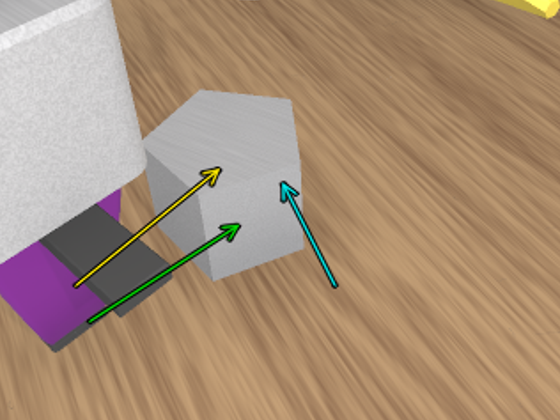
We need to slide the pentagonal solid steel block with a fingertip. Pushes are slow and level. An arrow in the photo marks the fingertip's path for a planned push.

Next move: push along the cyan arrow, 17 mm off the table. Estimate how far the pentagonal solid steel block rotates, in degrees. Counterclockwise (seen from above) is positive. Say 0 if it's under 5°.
34
